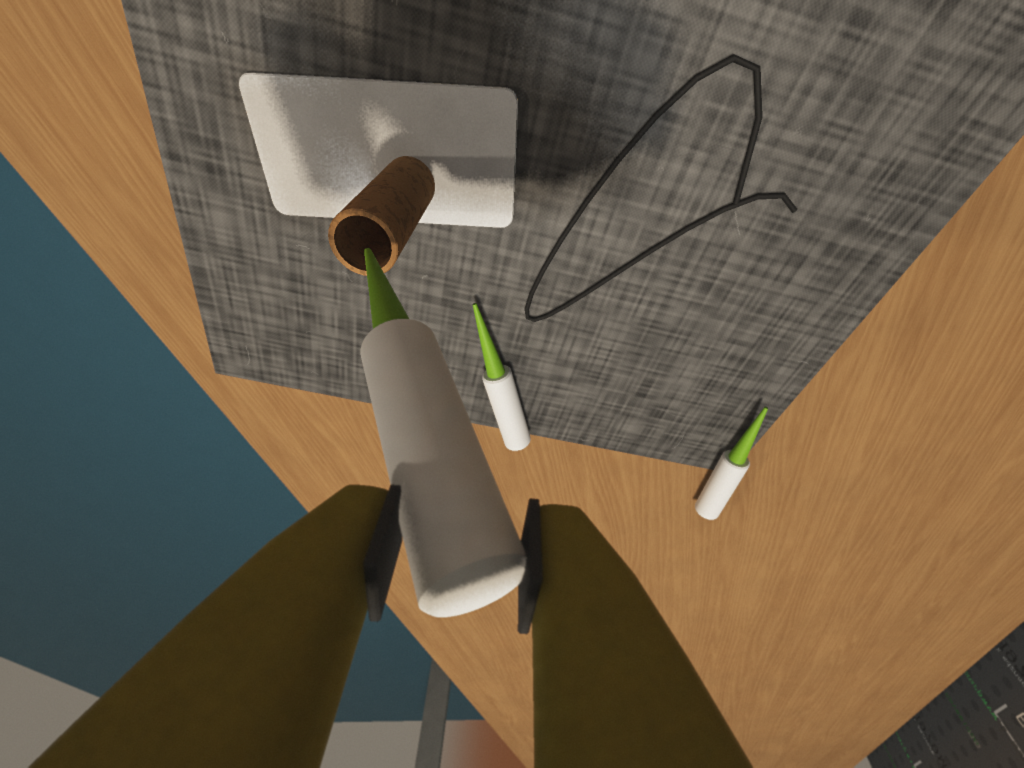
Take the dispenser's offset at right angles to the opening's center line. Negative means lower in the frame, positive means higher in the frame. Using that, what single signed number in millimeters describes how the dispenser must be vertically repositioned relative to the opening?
-2.1 mm

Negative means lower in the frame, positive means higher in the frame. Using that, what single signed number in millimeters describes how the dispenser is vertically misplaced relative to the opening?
+2.1 mm

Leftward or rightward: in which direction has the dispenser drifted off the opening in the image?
Rightward

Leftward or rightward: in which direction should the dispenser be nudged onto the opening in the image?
Leftward

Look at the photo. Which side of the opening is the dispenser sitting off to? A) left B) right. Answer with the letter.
B

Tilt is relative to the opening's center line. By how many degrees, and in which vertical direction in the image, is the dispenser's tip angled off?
7° up

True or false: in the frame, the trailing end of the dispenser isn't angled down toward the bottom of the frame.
False

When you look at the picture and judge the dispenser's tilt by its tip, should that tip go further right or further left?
The tip should go further right.
